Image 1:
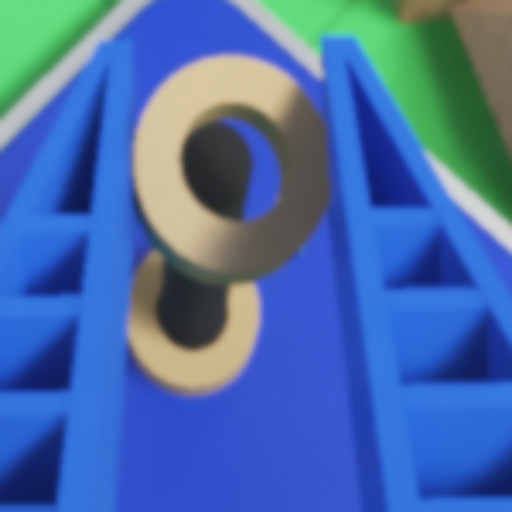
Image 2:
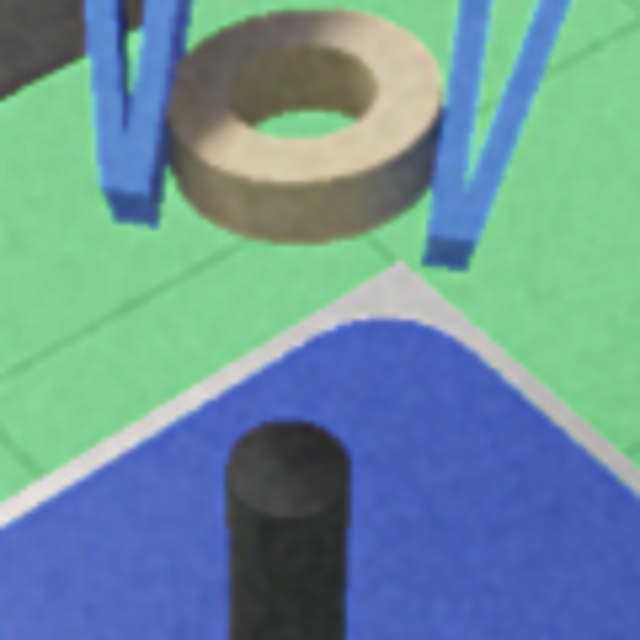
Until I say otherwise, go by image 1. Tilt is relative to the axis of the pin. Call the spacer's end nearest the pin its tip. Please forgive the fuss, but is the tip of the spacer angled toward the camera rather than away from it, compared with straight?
No
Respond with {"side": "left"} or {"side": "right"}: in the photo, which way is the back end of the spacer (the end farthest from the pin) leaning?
{"side": "right"}
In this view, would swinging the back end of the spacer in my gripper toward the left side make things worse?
No
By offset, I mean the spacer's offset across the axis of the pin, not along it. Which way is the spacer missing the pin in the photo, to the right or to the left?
It's missing it to the right.
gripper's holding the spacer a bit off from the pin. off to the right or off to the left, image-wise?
to the right
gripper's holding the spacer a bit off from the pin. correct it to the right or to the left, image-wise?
to the left
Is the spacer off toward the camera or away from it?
toward
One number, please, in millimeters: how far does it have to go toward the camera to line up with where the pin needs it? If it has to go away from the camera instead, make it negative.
-7.5 mm
